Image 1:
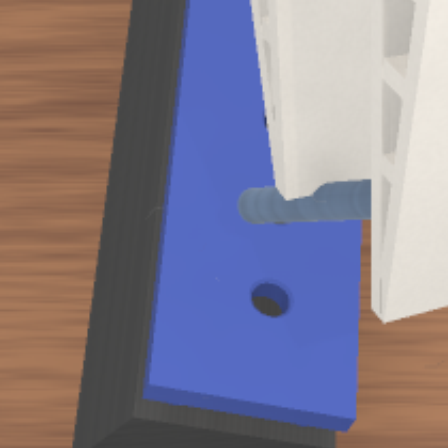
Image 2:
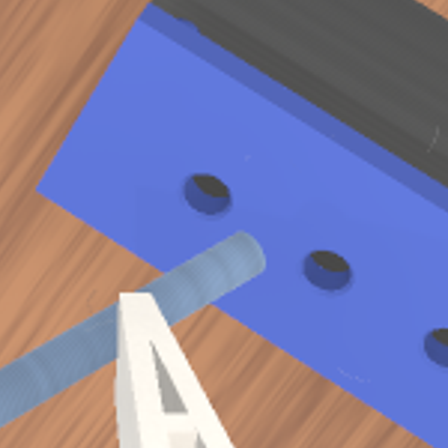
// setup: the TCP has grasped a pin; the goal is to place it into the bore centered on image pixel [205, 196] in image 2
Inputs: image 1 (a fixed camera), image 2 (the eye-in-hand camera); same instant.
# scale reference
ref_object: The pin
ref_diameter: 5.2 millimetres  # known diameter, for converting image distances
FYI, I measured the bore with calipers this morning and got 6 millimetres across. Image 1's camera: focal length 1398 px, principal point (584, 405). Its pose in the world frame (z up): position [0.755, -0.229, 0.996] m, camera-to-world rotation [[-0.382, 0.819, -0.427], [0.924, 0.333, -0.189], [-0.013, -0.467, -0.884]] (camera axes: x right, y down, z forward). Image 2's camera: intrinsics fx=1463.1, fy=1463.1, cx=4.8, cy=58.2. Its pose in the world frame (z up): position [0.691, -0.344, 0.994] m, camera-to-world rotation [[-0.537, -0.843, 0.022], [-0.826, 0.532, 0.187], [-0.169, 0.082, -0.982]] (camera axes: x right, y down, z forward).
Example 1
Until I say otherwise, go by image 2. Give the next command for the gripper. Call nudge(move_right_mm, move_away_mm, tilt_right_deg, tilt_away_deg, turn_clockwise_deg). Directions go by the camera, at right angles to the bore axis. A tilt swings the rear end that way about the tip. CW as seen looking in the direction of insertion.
nudge(-7.5, 5.7, 29, -17, 0)
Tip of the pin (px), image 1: (253, 206)
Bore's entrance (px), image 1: (271, 297)
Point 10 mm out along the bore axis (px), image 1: (289, 264)
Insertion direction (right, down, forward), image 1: [-0.44, 0.44, 0.78]
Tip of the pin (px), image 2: (249, 252)
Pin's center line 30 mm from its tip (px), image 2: (38, 375)
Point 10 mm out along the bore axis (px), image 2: (182, 241)
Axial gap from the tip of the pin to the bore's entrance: 13 mm
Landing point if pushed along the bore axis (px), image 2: (277, 190)
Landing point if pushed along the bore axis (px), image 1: (231, 253)
